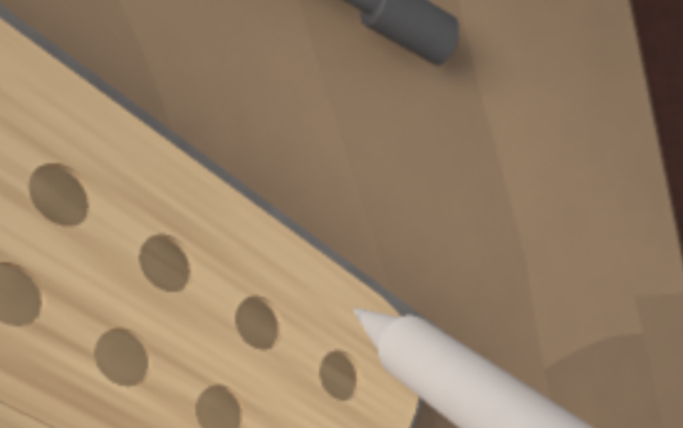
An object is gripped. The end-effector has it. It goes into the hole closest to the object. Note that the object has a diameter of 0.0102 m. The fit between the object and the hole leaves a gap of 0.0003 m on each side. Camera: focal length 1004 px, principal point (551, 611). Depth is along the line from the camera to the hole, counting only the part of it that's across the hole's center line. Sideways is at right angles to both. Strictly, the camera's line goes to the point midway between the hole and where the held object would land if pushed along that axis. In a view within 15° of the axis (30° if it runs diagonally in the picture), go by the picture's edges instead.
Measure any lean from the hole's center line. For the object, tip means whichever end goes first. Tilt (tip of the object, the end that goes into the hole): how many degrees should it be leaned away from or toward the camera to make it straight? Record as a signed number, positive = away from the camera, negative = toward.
-18°
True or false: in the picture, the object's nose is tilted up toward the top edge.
True
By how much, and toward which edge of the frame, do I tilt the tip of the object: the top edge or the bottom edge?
19° toward the bottom edge
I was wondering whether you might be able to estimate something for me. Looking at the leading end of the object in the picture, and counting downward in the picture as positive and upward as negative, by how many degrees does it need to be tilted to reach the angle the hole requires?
+19°
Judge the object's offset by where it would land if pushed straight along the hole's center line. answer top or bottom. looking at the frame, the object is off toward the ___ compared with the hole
bottom
